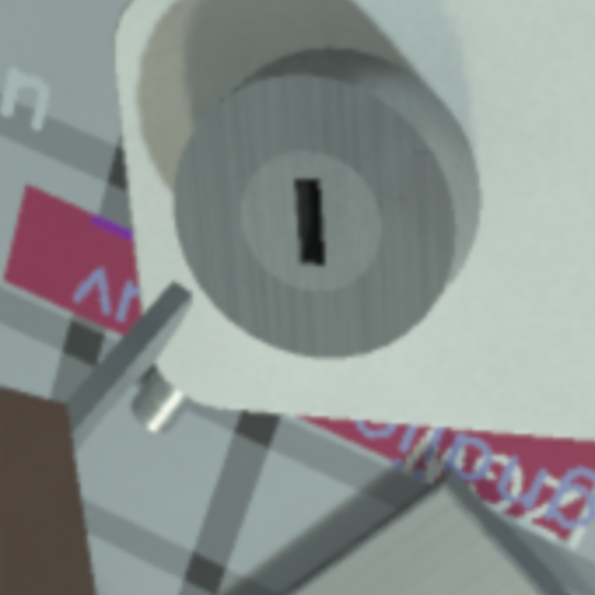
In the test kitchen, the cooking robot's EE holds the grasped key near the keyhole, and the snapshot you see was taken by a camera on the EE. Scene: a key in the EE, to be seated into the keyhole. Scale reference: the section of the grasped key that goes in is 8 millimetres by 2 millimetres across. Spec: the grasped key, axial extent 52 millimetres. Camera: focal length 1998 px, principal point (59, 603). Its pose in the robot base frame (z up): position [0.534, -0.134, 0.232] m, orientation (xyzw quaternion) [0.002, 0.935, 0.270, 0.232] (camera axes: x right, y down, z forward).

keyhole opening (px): (310, 222)
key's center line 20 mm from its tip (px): (84, 413)
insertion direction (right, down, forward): [0.43, -0.51, 0.75]
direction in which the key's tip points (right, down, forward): [0.41, -0.54, 0.73]
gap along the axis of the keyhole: 21.4 mm
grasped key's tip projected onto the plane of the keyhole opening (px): (264, 217)
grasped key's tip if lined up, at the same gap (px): (226, 312)
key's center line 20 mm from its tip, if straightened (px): (79, 405)

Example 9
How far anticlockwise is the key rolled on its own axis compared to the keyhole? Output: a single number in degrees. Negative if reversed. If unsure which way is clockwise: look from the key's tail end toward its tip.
-32.5

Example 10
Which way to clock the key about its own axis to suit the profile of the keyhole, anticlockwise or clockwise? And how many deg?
anticlockwise, 32.5 deg

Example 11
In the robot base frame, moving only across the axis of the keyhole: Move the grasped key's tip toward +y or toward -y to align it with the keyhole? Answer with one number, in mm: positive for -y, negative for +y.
-0.2

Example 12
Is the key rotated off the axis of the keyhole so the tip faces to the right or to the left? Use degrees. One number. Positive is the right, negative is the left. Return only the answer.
-1.2

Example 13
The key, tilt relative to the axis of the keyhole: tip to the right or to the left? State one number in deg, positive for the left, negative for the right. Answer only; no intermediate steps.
1.2

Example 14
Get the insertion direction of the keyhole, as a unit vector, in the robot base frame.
[0.00, 0.00, -1.00]

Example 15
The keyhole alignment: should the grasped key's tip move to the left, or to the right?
right

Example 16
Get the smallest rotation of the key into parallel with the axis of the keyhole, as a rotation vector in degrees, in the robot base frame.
[2, 1, 0]

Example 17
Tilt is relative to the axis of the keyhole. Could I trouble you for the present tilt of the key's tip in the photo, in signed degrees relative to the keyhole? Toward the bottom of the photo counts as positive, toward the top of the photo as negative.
-2.0°
